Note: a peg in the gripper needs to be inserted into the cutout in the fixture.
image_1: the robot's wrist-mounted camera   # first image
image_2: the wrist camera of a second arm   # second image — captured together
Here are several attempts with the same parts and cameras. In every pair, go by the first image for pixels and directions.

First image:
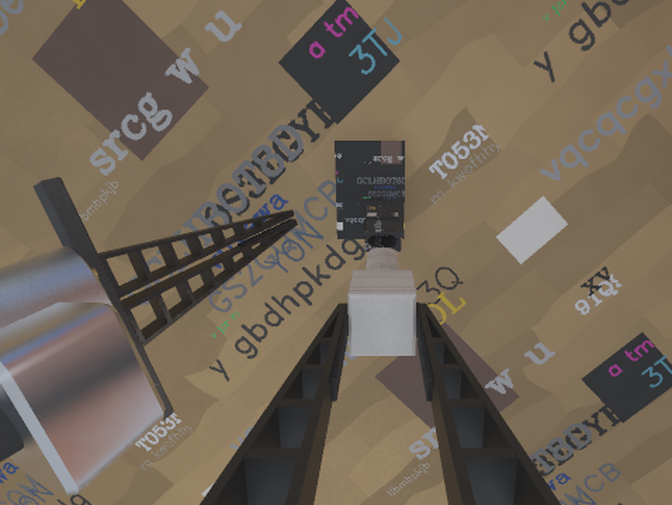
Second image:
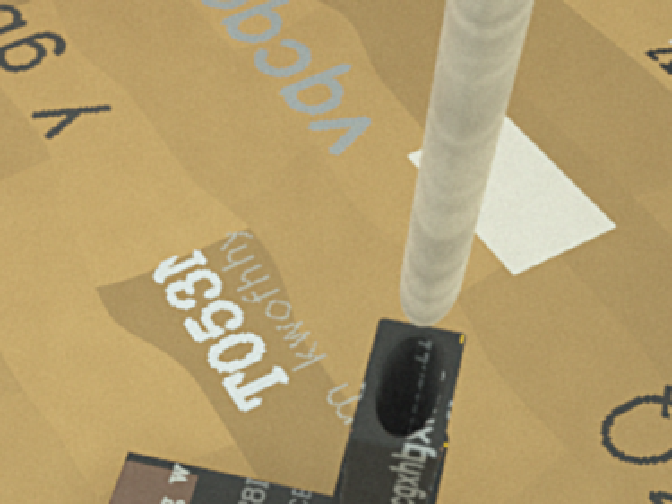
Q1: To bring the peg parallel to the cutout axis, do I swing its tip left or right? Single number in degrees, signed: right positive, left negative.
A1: 0
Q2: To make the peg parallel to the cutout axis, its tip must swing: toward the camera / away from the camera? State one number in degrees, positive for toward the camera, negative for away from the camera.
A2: 0
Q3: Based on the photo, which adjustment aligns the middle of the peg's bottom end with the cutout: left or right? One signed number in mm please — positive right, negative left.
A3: 0.0
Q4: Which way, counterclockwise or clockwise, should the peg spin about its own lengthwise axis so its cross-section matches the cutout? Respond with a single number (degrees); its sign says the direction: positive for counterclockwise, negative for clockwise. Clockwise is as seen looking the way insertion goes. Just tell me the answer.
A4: 0
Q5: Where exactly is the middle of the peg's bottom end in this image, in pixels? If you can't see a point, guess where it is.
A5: (382, 253)
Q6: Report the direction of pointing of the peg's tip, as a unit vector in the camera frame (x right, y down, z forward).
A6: [0.00, -0.19, 0.98]

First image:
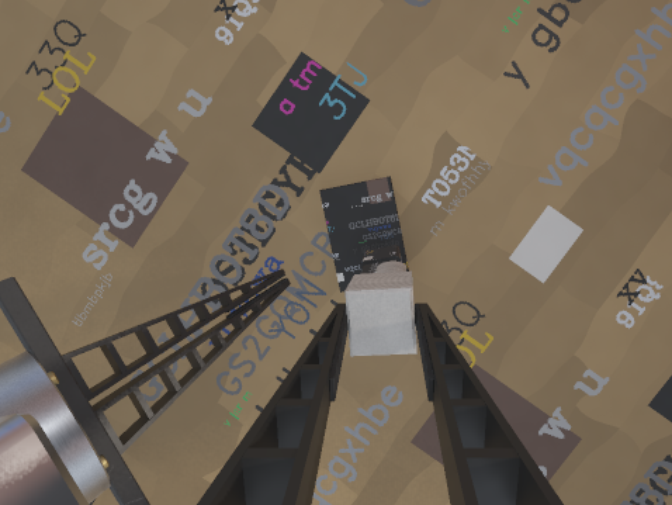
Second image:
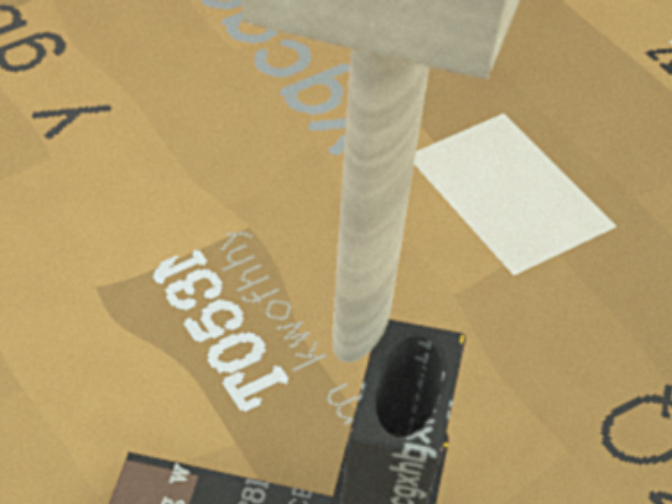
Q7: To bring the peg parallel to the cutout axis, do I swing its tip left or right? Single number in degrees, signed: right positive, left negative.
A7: -3
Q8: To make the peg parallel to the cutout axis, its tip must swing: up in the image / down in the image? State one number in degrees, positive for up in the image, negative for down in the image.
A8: -1
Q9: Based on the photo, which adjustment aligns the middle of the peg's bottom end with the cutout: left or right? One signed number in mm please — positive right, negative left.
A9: -6.1
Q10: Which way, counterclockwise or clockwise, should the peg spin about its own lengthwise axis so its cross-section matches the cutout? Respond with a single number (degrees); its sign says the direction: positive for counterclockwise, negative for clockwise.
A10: 7
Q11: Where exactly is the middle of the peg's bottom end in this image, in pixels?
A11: (391, 267)
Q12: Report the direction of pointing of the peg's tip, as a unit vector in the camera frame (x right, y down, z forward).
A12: [0.07, -0.06, 1.00]

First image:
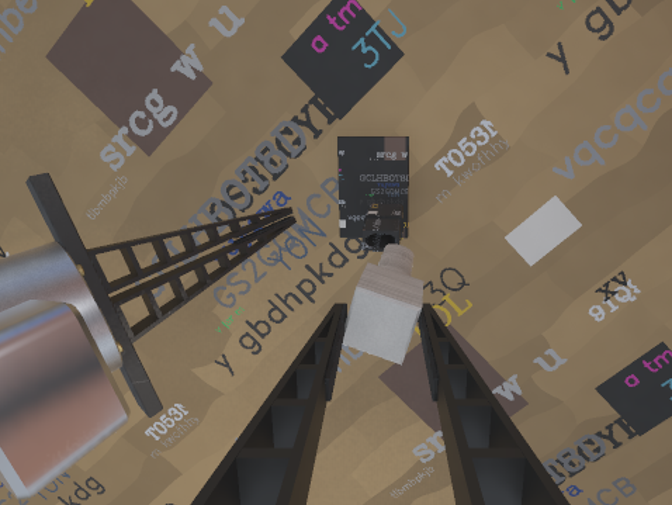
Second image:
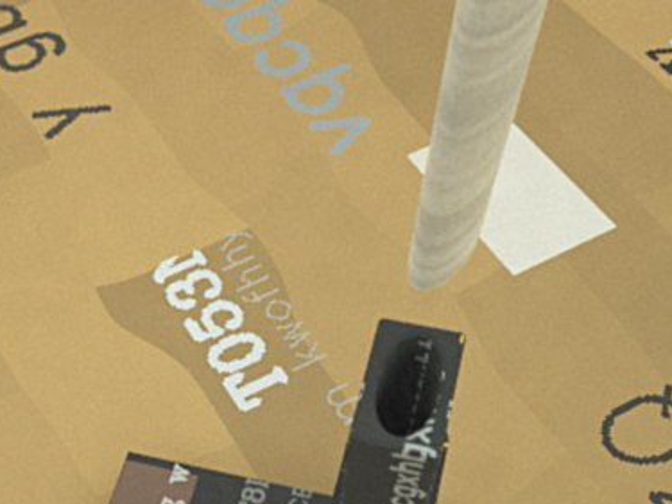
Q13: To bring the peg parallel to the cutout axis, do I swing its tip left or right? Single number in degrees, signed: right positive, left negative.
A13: -4
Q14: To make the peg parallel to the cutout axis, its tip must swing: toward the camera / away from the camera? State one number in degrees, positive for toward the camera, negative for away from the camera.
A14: -1
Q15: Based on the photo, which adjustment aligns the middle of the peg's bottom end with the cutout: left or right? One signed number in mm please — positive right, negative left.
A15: -11.0
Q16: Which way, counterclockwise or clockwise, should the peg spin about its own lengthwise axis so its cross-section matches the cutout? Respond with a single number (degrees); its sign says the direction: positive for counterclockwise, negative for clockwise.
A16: 17
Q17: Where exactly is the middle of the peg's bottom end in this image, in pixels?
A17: (399, 251)
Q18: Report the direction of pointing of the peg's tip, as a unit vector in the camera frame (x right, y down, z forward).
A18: [0.14, -0.21, 0.97]

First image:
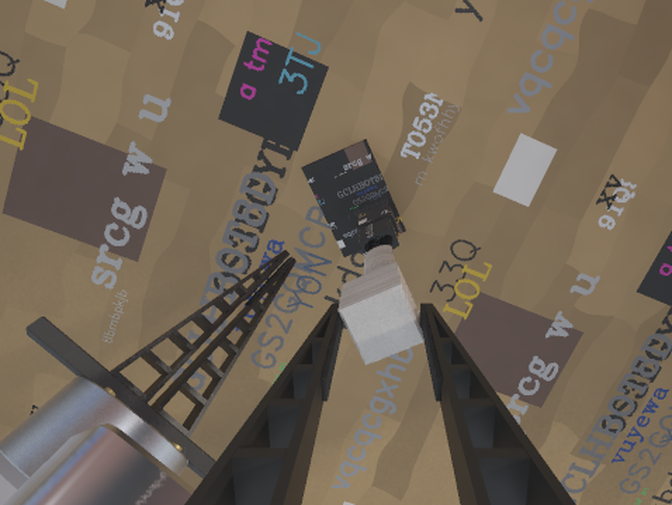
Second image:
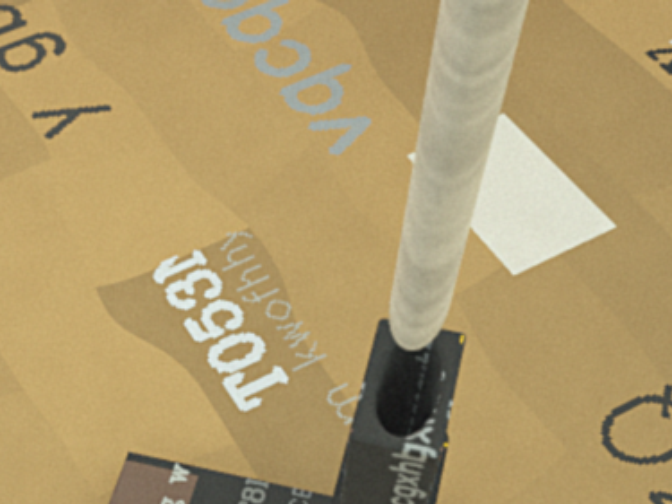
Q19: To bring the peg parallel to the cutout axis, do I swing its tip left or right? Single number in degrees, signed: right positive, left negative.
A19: 0
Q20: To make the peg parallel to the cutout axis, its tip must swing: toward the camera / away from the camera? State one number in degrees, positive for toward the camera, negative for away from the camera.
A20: 0
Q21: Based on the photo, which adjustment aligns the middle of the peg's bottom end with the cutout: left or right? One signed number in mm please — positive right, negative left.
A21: 0.4
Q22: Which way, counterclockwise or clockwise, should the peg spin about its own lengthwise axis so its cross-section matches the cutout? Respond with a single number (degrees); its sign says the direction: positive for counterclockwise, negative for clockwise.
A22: 0
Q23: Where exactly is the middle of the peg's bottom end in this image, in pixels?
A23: (378, 253)
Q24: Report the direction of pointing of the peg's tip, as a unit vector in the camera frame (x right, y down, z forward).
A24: [-0.04, -0.19, 0.98]

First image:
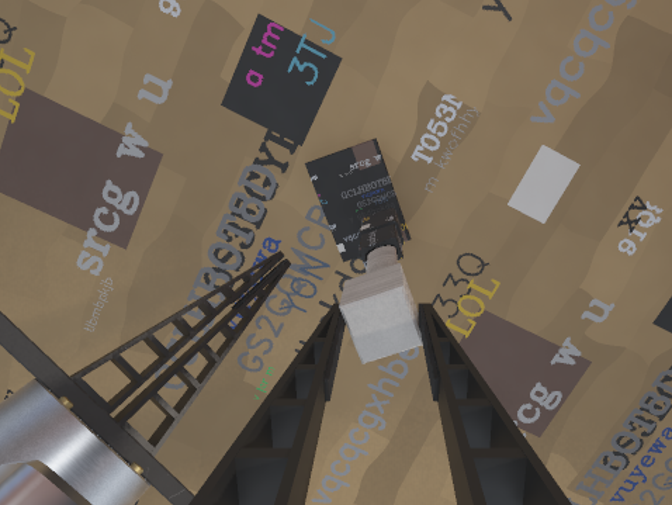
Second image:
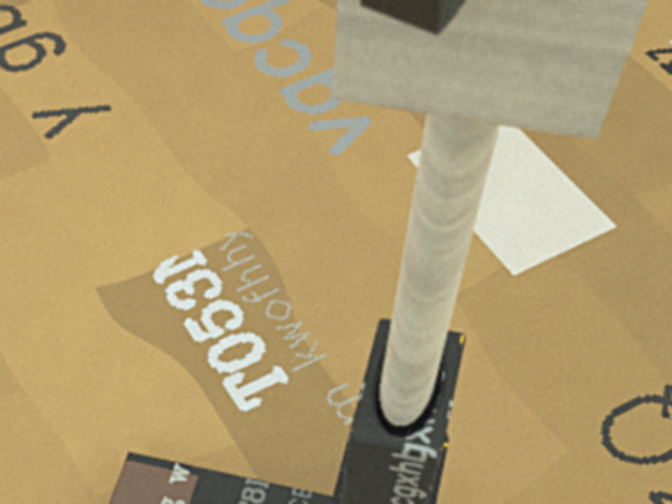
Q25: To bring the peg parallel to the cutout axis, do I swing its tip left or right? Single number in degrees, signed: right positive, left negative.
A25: 0
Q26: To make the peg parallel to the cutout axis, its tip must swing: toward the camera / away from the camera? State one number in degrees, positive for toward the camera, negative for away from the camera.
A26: 0
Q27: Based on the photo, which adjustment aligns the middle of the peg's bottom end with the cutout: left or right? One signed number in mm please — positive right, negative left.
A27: -0.4
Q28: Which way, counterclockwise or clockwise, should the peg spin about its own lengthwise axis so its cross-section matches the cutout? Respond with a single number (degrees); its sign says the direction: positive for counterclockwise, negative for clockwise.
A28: 0
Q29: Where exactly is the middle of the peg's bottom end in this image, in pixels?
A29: (381, 253)
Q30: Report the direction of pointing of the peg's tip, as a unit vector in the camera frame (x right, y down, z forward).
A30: [-0.01, -0.19, 0.98]
